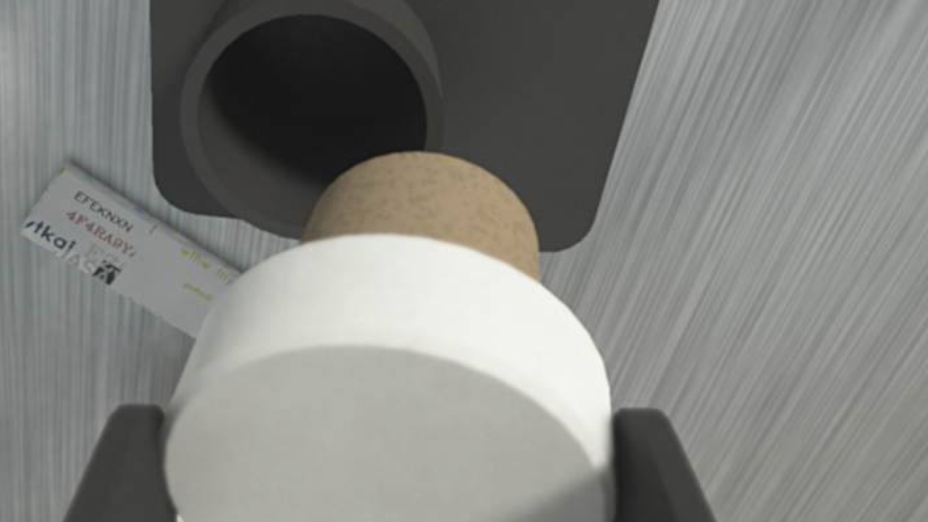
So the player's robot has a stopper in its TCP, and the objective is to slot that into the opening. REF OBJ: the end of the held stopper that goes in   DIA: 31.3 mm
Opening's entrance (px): (312, 128)
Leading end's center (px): (421, 252)
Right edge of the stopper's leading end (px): (536, 265)
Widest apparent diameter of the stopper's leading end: 231 px
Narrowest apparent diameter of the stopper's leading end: 184 px
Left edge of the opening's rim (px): (197, 124)
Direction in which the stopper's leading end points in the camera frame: [0.13, -0.66, 0.74]
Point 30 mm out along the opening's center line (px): (296, 241)
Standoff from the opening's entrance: 20.5 mm
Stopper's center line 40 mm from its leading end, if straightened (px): (434, 482)
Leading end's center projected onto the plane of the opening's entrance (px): (416, 176)

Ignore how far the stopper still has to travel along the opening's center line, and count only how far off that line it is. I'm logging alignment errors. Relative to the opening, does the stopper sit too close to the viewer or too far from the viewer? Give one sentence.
It sits too far from the viewer.

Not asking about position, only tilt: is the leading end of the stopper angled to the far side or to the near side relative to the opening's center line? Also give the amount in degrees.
Near side, 5.4°
